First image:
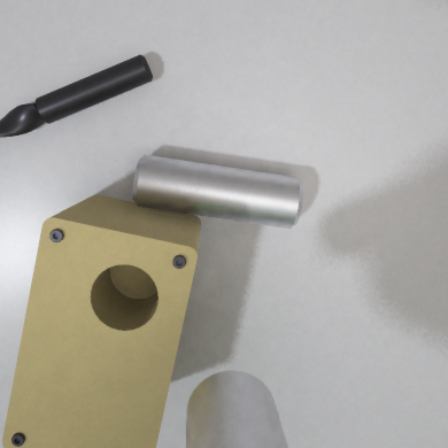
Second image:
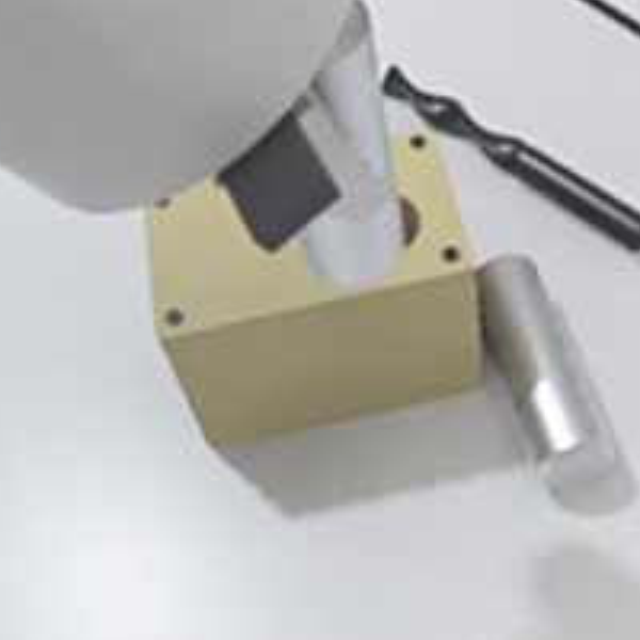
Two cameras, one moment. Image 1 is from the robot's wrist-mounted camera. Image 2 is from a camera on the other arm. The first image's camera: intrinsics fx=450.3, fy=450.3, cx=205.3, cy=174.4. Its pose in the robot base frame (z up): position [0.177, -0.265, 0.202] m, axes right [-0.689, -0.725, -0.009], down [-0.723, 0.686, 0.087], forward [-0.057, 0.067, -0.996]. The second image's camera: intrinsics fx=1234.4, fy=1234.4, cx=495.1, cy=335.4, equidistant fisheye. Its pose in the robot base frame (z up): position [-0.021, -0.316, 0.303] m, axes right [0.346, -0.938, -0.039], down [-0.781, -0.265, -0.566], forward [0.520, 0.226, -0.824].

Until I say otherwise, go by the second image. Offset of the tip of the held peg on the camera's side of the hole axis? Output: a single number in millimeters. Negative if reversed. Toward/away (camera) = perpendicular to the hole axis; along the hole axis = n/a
36
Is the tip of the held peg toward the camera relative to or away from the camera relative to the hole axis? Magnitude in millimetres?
36 mm toward
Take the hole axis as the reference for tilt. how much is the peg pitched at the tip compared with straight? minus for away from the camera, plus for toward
-2°
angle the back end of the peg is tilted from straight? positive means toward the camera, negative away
+2°
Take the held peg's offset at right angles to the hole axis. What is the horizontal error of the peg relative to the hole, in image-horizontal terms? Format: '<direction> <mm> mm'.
left 7 mm
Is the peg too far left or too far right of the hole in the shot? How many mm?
Left, 7 mm
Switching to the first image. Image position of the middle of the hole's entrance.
(124, 297)
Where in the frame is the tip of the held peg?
(230, 408)
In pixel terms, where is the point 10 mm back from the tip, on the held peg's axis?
(234, 434)
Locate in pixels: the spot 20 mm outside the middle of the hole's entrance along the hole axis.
(111, 322)
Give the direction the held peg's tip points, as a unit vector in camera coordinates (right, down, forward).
[-0.03, -0.10, 0.99]
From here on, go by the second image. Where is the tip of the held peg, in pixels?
(354, 249)
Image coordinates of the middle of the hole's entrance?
(378, 224)
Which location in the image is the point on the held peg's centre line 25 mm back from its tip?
(339, 176)
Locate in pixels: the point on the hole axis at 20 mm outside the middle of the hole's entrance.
(369, 173)
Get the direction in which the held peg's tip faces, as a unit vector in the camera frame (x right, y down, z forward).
[0.03, 0.53, 0.85]
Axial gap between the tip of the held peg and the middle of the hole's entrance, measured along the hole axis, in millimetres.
36 mm
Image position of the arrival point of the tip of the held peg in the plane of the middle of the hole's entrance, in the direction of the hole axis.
(374, 341)
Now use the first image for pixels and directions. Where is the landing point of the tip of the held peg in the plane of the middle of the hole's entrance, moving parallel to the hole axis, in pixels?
(225, 342)
